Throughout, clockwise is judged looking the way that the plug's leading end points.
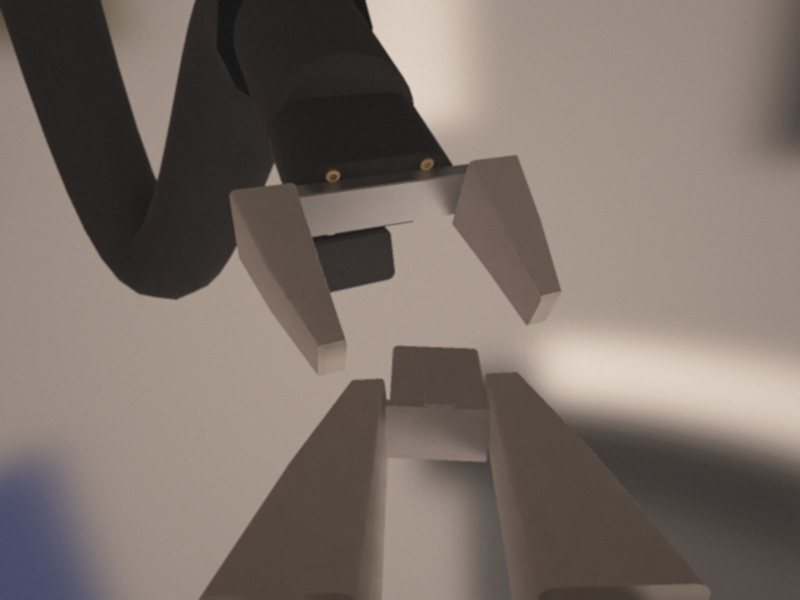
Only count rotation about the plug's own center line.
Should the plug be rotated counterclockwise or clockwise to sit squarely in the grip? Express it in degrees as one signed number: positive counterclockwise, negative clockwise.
+6
